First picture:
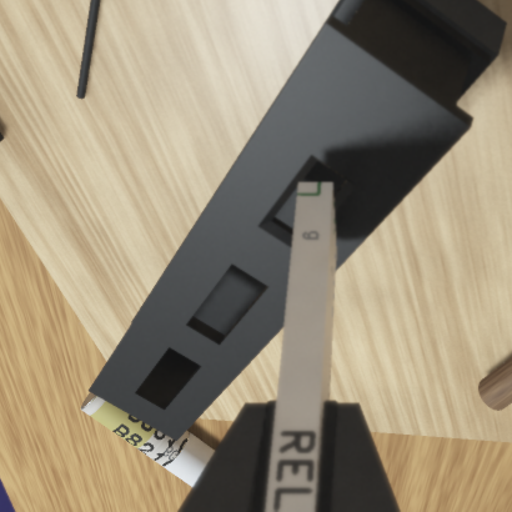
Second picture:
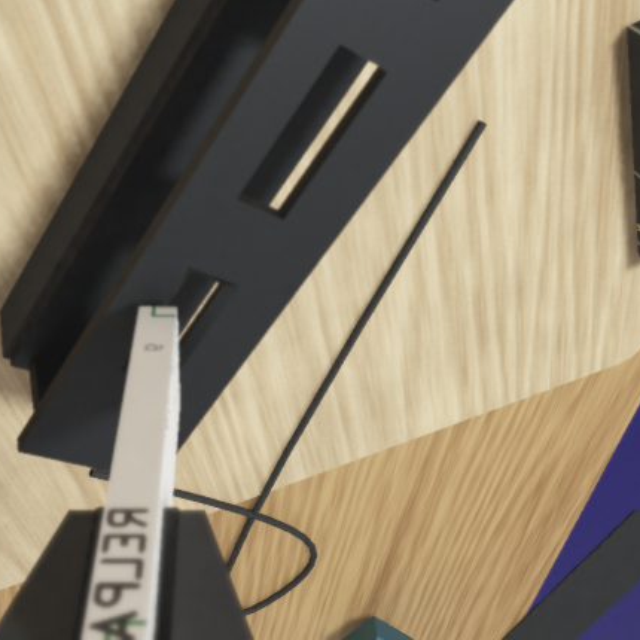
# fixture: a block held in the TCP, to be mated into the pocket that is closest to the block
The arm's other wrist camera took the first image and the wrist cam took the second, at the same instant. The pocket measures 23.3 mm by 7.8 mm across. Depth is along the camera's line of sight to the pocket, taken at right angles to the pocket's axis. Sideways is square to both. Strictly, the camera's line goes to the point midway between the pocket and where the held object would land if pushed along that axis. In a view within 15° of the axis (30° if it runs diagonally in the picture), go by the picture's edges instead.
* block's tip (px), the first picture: (318, 215)
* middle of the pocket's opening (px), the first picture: (305, 206)
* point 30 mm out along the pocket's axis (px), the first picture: (255, 300)
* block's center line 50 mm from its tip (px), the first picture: (303, 434)
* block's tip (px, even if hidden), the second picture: (160, 354)
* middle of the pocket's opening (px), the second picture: (179, 328)
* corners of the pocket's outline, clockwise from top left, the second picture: (192, 278), (225, 290), (167, 374), (134, 365)
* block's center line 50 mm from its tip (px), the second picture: (138, 545)
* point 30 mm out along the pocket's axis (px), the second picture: (215, 438)
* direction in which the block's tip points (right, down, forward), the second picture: [-0.01, -0.47, 0.88]
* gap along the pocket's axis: 0.45 cm
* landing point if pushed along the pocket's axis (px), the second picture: (156, 339)
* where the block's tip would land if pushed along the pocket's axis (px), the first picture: (325, 202)

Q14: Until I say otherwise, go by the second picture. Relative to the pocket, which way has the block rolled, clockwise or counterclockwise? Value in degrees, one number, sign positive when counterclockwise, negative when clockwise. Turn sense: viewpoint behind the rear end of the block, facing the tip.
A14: 31

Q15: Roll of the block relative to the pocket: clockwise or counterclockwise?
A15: counterclockwise

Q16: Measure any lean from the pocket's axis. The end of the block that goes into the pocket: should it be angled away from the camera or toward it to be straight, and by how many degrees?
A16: Toward the camera, 12°

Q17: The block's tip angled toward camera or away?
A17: away

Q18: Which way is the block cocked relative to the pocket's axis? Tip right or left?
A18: right

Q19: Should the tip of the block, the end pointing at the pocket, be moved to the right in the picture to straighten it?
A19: No

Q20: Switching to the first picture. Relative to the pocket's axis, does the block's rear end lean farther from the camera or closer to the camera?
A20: farther

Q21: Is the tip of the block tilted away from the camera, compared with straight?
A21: No
